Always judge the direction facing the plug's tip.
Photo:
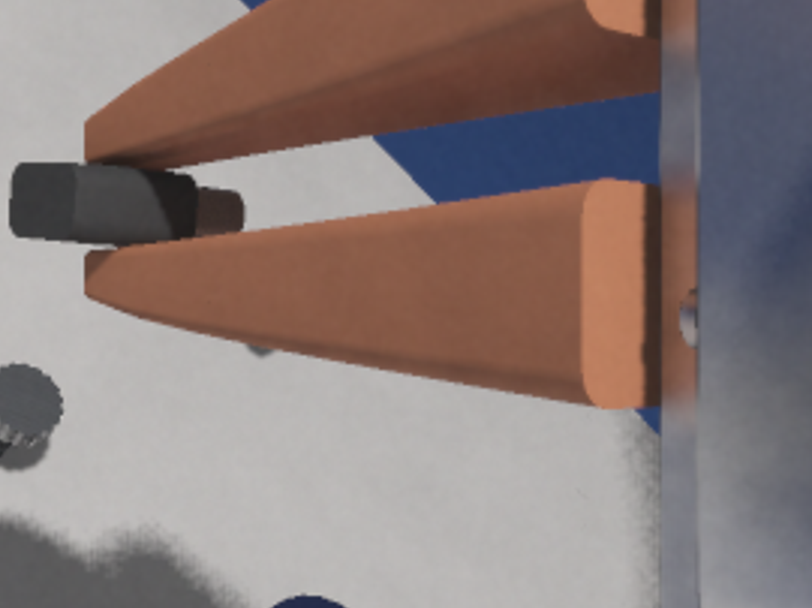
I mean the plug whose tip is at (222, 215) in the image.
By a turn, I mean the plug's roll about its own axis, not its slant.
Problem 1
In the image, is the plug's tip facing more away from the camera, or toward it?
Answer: Away
